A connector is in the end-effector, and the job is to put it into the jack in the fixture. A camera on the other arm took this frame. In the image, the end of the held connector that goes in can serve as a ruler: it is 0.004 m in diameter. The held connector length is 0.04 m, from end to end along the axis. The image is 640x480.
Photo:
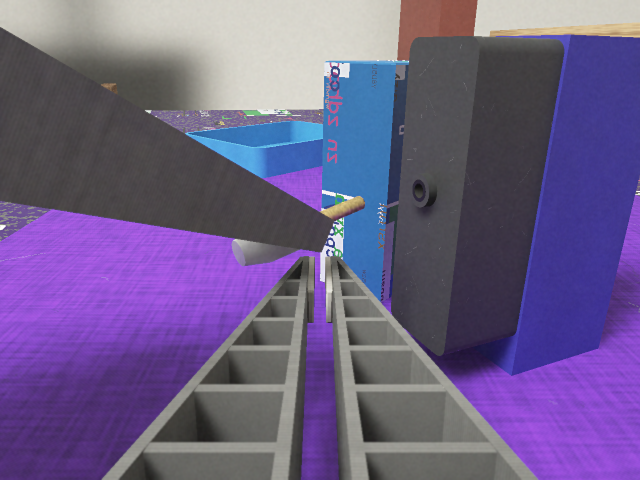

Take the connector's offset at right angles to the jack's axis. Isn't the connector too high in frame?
No
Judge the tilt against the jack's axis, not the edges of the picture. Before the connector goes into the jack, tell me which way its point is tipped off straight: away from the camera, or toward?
Away
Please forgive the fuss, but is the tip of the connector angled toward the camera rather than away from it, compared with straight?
No
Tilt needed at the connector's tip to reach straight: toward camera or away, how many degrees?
Toward, 6°
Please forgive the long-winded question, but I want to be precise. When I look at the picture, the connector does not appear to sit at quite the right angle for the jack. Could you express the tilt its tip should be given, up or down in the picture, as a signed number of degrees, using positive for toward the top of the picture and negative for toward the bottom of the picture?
-13°
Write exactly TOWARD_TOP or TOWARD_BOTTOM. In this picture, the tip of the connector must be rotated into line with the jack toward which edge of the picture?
TOWARD_BOTTOM
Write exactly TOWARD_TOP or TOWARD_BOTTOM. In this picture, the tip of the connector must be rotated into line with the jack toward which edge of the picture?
TOWARD_BOTTOM
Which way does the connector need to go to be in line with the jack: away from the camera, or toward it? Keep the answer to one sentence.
It needs to go toward the camera.
